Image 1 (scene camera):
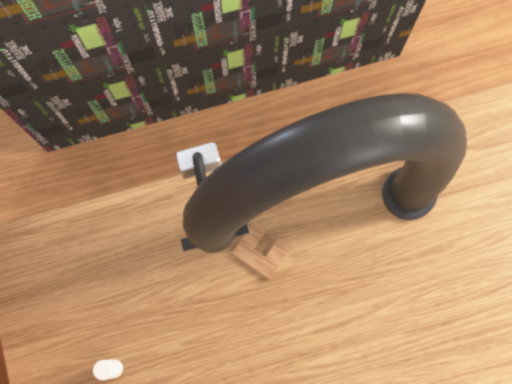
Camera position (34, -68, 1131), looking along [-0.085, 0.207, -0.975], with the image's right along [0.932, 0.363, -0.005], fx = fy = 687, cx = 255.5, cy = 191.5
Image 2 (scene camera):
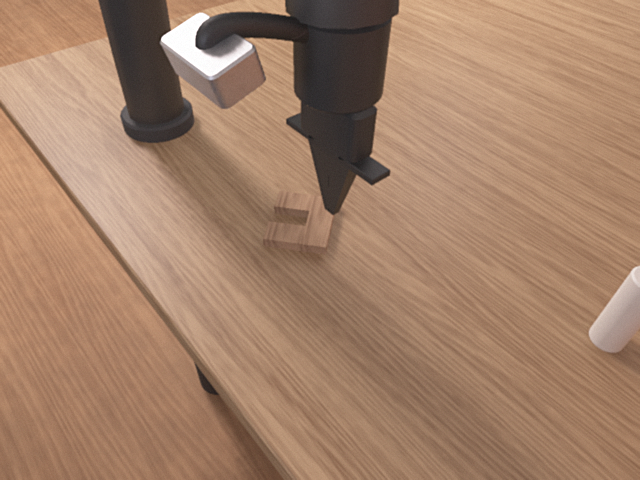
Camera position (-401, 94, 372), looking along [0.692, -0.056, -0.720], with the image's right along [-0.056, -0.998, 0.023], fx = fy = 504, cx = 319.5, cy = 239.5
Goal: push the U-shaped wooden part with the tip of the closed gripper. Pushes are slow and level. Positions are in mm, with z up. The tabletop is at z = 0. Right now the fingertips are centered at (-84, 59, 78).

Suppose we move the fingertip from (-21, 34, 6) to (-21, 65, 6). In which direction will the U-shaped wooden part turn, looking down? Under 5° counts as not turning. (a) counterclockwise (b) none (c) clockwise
b
